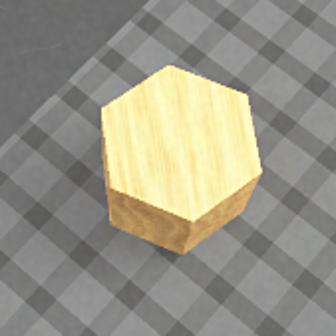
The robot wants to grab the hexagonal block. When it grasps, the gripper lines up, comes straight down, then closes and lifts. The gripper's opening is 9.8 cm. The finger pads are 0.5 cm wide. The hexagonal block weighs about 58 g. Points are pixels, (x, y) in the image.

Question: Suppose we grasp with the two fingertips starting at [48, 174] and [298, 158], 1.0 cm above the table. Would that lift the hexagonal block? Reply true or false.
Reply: true
